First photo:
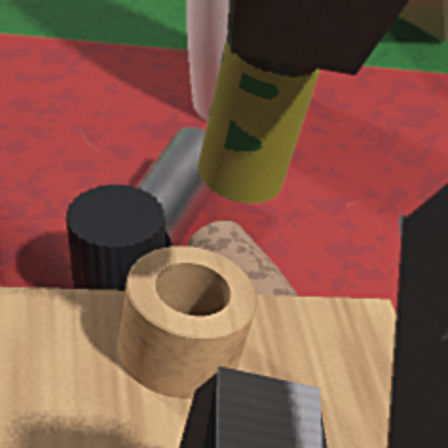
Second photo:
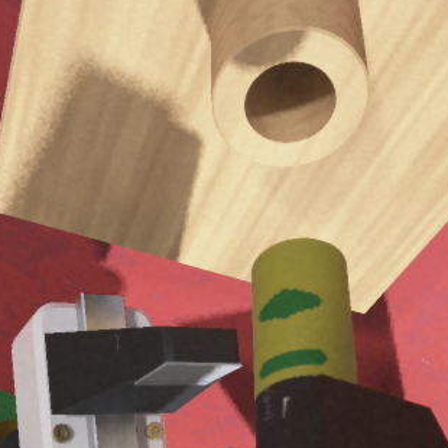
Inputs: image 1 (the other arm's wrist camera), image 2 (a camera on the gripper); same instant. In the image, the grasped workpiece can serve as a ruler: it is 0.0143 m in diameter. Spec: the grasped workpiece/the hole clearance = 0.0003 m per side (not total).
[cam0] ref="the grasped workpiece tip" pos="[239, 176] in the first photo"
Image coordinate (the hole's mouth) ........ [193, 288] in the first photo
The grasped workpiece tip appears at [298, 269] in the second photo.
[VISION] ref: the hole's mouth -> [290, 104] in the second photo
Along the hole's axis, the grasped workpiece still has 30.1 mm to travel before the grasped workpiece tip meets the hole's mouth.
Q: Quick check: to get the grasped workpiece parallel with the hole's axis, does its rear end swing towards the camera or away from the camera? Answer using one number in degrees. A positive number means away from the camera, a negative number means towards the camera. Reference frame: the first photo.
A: 1

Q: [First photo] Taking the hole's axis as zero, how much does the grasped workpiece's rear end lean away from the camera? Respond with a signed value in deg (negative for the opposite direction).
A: -1

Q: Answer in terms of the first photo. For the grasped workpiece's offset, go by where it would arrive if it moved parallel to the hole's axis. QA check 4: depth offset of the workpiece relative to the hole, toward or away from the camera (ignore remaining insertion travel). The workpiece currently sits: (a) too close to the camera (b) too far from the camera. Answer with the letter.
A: a

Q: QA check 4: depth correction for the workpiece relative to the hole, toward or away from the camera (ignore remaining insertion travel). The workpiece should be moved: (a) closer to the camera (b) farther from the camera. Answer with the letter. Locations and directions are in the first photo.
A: b
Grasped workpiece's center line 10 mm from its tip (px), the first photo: [253, 124]
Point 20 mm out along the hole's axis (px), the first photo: [212, 207]
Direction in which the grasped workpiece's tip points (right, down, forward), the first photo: [-0.23, 0.62, 0.75]
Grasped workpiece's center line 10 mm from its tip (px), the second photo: [301, 324]
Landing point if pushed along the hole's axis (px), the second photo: [289, 130]
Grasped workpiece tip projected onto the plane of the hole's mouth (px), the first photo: [207, 305]
